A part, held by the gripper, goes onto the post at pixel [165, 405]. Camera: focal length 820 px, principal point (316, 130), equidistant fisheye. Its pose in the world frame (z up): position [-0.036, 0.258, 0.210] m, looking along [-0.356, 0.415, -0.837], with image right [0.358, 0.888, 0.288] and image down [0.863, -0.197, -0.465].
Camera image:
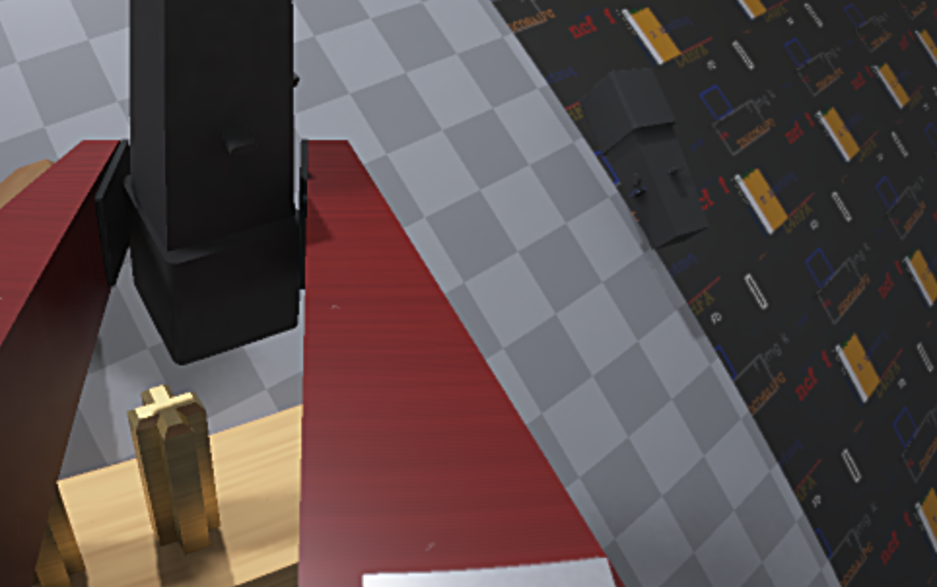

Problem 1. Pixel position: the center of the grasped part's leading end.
(213, 303)
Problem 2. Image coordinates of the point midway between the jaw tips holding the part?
(216, 180)
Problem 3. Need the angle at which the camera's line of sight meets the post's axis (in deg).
46.0
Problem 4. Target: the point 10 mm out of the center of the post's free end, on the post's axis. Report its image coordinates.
(158, 364)
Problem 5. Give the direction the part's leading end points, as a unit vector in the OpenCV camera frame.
[-0.06, 0.83, 0.55]
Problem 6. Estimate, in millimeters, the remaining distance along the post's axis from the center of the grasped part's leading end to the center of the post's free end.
20 mm
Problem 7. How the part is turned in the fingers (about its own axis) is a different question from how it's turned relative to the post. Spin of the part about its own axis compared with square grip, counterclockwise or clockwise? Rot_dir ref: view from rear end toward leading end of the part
counterclockwise
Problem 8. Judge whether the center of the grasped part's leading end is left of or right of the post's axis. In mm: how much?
11 mm right
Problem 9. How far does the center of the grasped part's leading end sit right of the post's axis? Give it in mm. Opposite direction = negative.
11
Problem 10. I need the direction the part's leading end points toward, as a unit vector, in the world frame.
[0.50, 0.01, -0.87]
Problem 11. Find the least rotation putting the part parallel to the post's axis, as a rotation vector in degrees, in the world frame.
[0, -9, 0]
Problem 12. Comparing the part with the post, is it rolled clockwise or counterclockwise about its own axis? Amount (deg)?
1.3° counterclockwise
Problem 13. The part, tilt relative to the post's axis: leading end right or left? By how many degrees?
1.8° left
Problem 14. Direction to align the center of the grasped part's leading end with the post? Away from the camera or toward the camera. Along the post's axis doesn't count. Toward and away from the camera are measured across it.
toward
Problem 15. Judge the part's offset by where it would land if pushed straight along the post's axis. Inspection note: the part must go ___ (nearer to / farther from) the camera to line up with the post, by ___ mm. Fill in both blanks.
Nearer to, 3 mm
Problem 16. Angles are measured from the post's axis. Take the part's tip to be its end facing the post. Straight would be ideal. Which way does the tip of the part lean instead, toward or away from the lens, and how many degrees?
Away from the lens, 8.8°
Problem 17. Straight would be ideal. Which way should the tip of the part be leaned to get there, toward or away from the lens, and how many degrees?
Toward the lens, 8.8°
